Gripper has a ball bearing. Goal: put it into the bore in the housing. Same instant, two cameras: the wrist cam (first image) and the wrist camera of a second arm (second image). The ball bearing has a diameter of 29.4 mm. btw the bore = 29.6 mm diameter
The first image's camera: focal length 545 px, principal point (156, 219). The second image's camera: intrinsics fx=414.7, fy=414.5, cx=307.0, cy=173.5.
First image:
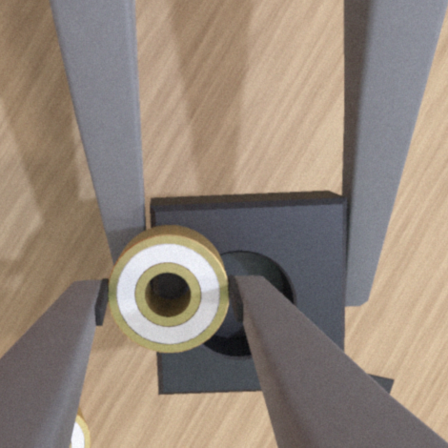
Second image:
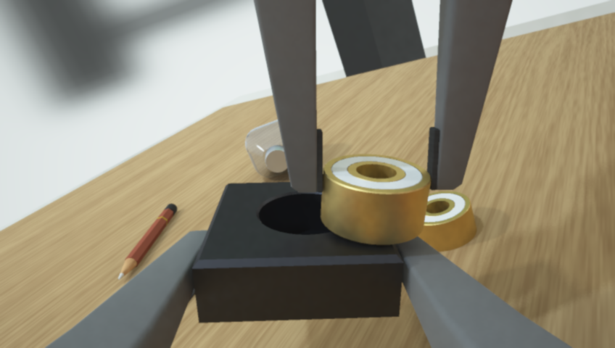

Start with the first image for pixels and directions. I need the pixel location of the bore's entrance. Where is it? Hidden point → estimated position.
(239, 306)

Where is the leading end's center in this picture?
(170, 279)

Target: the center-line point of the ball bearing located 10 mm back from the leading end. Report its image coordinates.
(168, 289)

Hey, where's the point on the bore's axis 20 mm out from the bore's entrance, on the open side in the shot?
(251, 334)

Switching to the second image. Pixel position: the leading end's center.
(371, 217)

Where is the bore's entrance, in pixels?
(306, 210)

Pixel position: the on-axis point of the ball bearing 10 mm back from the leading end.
(374, 186)

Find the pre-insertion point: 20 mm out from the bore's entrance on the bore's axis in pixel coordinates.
(305, 148)

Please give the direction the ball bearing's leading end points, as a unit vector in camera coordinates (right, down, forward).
[-0.03, 0.93, 0.37]

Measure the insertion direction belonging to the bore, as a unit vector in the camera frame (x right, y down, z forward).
[0.01, 0.94, 0.35]

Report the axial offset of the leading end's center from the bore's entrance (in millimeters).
1

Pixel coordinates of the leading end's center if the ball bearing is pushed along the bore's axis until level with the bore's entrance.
(371, 221)

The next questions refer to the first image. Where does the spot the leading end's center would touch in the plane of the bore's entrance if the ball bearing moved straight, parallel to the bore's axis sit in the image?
(169, 278)

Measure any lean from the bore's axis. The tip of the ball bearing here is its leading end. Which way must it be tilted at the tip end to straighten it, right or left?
left

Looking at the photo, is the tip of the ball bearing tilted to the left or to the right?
To the right.

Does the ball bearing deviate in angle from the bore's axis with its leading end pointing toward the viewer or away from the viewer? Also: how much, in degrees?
2° away

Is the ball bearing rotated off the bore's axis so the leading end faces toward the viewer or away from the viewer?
away

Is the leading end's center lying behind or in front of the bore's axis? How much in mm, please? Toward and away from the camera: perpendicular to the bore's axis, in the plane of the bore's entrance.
12 mm in front

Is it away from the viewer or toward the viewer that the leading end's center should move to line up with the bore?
away

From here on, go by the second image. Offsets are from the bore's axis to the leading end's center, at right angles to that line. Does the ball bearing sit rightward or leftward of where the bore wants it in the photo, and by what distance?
Rightward, 19 mm

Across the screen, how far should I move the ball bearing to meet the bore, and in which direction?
19 mm to the left
